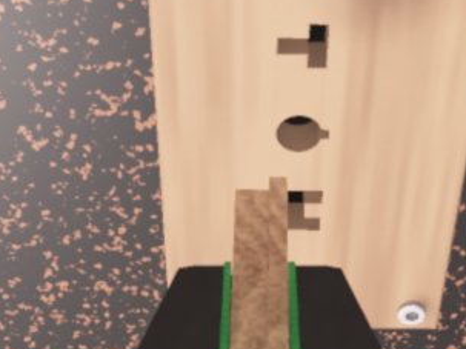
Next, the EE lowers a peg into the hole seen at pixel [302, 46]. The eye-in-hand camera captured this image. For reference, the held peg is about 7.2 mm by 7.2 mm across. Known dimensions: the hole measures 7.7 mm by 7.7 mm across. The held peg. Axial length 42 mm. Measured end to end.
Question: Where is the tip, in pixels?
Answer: x=261, y=194
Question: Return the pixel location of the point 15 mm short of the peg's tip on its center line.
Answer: x=260, y=274
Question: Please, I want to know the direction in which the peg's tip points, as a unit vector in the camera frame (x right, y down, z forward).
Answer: [0.01, -0.75, 0.66]
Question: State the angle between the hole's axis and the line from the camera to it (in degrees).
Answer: 33
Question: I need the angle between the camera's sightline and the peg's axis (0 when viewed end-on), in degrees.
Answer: 45
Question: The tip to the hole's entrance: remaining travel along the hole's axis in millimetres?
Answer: 25.5 mm
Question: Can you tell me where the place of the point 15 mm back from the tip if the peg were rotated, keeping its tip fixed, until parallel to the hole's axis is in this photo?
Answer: x=260, y=268
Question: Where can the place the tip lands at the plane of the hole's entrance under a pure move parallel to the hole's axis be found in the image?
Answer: x=261, y=88
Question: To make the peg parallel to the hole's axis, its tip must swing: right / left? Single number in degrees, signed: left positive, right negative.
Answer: 0
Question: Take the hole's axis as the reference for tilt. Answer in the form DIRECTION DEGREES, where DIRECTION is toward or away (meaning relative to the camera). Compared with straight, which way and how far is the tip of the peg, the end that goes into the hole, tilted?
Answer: toward 4
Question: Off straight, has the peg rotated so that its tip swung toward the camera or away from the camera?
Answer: Toward the camera
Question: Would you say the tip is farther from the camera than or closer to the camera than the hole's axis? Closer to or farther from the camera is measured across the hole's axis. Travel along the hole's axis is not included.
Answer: Farther
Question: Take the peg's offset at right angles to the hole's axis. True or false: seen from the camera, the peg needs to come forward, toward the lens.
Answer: True
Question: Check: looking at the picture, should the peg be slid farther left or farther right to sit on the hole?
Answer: Farther right
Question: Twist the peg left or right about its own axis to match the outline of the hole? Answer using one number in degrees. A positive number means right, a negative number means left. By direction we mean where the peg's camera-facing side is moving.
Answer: 1
